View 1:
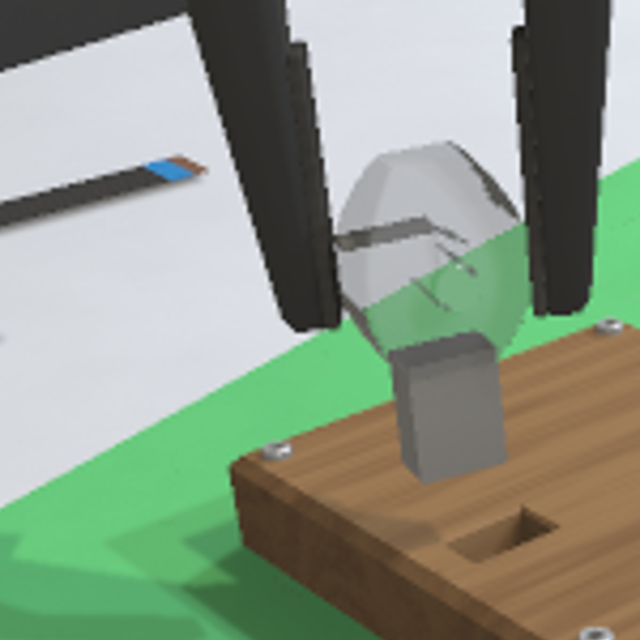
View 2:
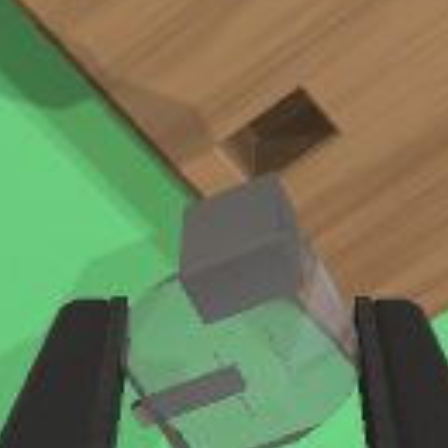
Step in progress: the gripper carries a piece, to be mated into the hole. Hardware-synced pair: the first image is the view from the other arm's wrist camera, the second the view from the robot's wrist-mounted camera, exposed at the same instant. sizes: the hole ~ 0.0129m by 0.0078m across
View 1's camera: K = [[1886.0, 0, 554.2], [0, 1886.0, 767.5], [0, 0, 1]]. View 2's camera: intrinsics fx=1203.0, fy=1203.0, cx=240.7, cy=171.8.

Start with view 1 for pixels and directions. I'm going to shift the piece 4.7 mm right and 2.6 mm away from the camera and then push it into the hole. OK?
Not yet. Roll the piece 13° counterclockwise, as seen from its tail end. Then make that move, and guide it straight in.
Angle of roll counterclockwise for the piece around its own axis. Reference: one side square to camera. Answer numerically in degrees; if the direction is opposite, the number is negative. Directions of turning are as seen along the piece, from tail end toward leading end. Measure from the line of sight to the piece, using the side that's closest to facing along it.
19
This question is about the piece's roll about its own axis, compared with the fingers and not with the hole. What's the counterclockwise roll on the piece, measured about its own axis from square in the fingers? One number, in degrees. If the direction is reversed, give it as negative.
25
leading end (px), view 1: (455, 464)
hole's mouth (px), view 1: (499, 534)
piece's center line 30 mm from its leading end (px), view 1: (429, 233)
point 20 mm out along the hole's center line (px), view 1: (485, 392)
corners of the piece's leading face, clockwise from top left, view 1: (405, 465), (485, 445), (505, 463), (423, 484)
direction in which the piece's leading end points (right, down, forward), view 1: [0.07, 0.82, 0.57]
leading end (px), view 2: (241, 209)
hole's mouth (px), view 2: (276, 140)
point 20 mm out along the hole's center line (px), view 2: (281, 224)
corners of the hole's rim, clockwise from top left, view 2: (216, 147), (299, 89), (337, 134), (255, 190)
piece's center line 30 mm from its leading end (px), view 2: (240, 369)
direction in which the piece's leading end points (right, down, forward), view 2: [0.00, -0.48, 0.87]
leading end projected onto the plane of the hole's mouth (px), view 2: (241, 161)
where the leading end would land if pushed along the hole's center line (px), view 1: (464, 546)
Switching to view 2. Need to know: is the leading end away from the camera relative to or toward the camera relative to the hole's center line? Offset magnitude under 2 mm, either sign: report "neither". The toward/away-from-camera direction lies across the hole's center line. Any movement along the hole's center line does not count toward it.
away
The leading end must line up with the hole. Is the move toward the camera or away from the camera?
toward
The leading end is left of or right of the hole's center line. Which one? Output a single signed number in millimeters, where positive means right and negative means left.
-4.5
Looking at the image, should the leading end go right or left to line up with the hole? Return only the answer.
right
